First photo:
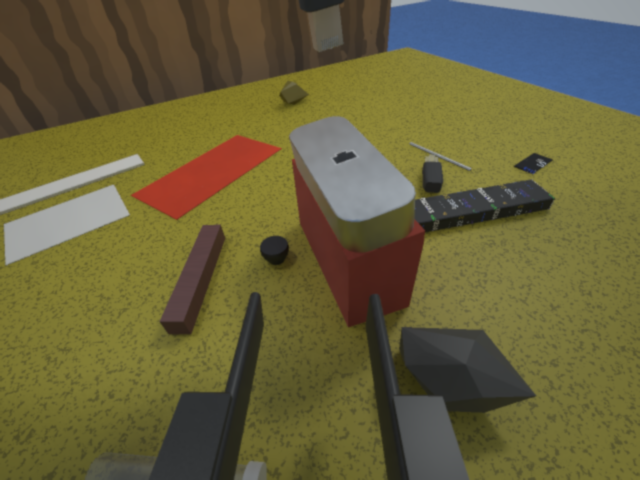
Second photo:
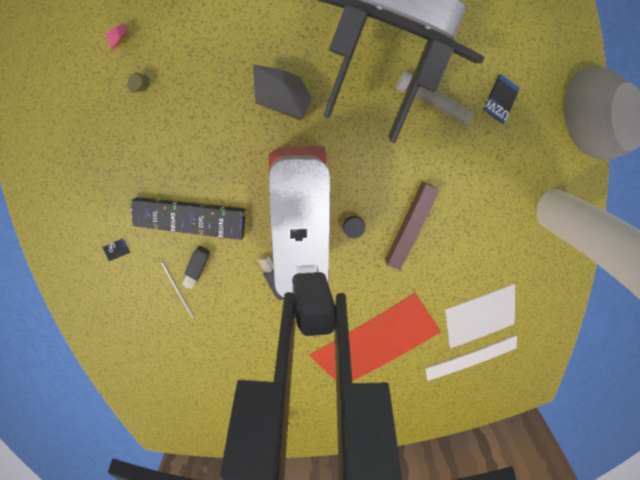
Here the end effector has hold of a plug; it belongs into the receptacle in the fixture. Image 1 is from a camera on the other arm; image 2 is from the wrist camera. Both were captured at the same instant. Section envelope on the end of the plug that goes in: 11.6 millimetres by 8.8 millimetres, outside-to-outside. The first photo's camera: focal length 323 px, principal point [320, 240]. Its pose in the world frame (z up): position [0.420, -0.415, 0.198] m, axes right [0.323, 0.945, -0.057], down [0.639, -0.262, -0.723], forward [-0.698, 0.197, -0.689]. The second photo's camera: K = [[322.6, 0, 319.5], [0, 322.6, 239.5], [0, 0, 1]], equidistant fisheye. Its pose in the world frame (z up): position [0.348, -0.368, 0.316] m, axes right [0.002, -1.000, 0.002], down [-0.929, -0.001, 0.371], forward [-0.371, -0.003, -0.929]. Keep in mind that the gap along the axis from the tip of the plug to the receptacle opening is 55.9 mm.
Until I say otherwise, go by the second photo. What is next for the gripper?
It's lined up and straight, so guide it straight in.
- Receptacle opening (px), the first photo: [344, 157]
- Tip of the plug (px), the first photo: [328, 46]
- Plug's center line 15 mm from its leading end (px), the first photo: [322, 5]
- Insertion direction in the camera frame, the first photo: [0.18, 0.68, 0.71]
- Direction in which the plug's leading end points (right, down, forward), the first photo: [0.18, 0.68, 0.71]
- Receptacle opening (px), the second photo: [298, 233]
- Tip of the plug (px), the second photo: [306, 270]
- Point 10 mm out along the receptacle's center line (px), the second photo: [299, 238]
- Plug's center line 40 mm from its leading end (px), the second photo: [315, 312]
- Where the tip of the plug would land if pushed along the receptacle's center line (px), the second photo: [298, 233]
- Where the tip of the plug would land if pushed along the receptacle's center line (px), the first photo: [344, 157]
